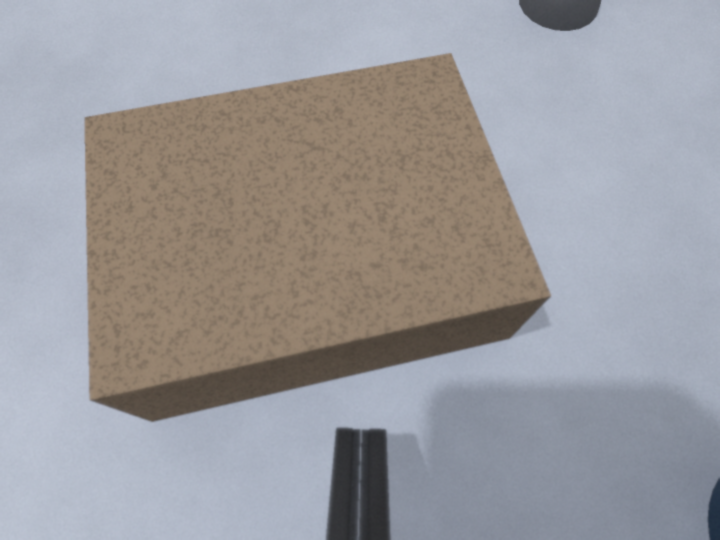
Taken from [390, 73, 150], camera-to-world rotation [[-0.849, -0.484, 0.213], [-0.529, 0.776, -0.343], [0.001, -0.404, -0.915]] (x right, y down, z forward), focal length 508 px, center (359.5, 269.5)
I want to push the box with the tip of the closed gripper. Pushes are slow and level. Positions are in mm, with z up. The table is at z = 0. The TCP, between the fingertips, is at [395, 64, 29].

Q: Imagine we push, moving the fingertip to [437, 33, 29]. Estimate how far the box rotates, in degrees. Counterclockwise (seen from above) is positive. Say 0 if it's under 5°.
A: -14

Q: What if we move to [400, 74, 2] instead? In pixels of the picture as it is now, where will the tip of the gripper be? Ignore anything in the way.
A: [327, 476]

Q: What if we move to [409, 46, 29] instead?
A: [351, 346]

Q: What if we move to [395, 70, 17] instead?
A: [346, 472]
